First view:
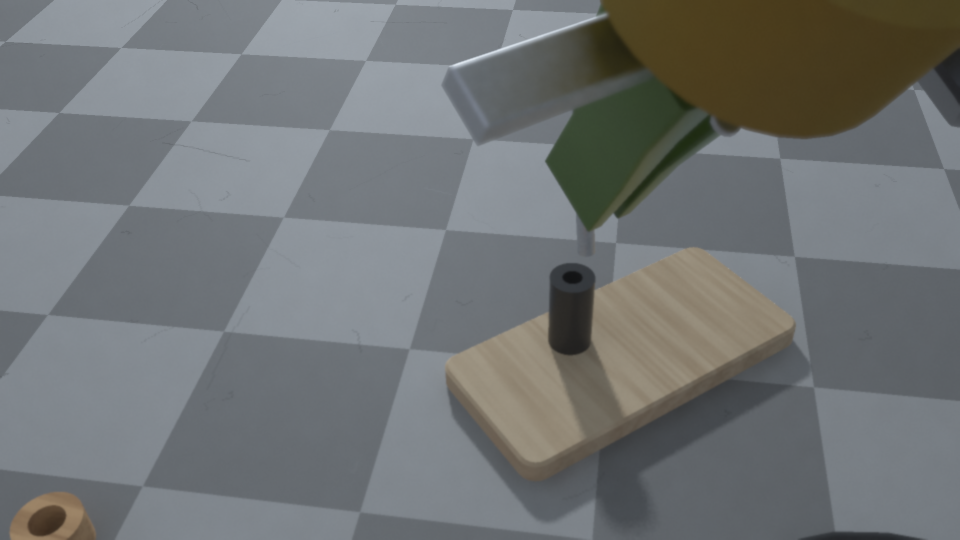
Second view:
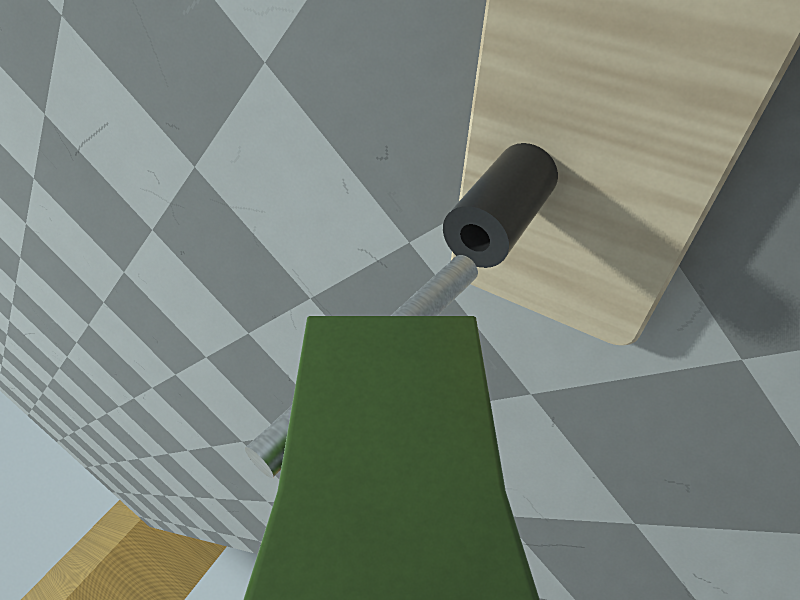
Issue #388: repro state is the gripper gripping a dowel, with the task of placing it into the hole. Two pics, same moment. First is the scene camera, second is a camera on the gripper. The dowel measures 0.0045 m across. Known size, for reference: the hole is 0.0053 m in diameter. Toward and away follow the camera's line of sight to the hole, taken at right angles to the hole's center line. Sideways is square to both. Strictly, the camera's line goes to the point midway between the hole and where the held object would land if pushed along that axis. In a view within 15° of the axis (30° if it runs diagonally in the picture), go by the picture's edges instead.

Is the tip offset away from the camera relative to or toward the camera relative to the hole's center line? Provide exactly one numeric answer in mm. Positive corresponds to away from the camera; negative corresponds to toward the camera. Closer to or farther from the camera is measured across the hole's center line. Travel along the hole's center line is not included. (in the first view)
-1
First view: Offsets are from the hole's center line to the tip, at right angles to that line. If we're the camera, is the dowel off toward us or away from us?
toward us
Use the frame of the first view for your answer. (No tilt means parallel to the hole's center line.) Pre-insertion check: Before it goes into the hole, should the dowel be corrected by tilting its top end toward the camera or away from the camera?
Its top end should be tilted 6° toward the camera.
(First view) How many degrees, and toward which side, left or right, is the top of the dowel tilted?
4 degrees, left
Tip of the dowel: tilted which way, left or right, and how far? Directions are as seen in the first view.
4° to the right
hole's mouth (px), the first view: (572, 277)
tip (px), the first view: (586, 251)
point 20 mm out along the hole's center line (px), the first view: (575, 215)
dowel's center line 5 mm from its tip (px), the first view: (585, 235)
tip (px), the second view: (465, 267)
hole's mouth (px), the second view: (474, 238)
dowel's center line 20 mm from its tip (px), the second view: (379, 348)
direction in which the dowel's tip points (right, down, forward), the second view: [0.63, -0.56, 0.55]
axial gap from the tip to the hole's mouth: 9 mm
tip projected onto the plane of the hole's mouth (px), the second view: (491, 234)
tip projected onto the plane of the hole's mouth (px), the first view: (584, 280)
